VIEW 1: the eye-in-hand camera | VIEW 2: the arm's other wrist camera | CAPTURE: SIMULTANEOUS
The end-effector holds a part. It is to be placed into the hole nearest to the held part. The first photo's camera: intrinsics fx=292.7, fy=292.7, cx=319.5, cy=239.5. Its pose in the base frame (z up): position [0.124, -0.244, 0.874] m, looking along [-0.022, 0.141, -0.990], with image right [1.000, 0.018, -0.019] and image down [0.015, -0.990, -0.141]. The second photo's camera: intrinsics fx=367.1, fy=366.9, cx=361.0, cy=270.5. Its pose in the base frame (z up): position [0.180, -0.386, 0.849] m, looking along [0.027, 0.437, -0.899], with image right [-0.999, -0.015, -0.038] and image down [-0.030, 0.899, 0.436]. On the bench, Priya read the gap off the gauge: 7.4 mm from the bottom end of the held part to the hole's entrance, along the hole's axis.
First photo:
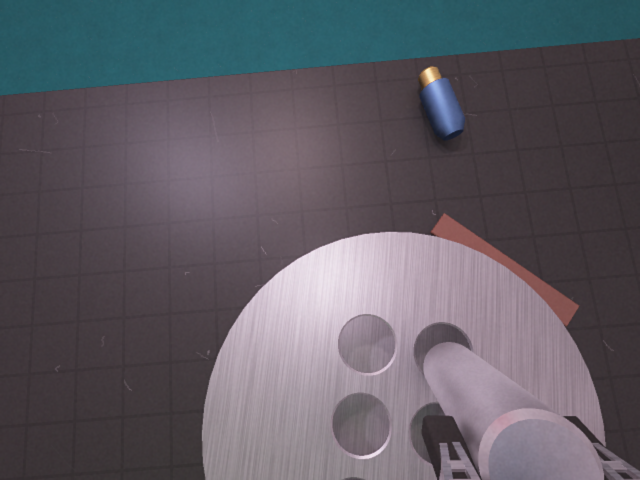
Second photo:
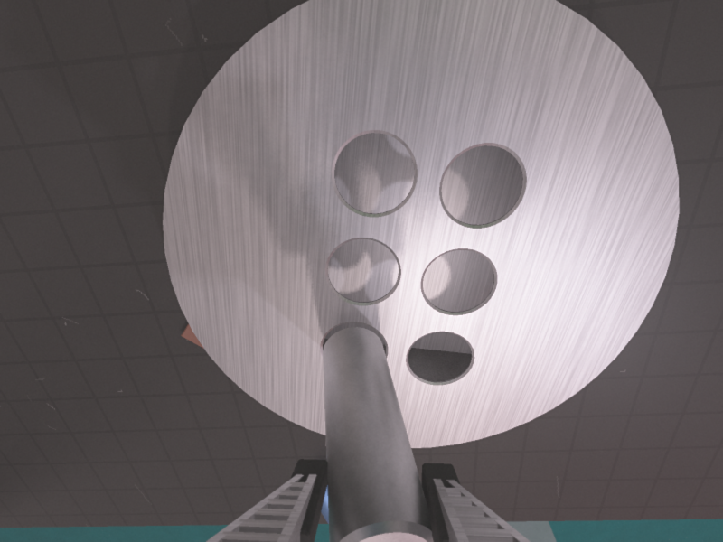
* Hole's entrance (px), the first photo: [443, 352]
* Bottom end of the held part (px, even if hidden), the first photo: [450, 368]
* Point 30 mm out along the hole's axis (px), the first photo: [471, 370]
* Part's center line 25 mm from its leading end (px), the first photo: [466, 386]
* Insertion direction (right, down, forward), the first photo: [0.02, 0.14, 0.99]
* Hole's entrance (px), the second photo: [354, 350]
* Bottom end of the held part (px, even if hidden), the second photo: [352, 350]
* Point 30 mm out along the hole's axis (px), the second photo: [349, 399]
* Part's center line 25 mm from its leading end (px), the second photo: [359, 391]
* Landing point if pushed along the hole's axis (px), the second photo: [353, 339]
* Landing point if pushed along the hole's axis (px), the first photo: [444, 364]
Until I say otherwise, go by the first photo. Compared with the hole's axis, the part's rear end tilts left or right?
Left
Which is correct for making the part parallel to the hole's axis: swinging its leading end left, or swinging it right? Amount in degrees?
8.9° left
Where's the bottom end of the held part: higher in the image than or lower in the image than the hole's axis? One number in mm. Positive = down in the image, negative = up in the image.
+5.8
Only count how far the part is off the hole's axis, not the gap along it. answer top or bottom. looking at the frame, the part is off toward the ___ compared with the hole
bottom
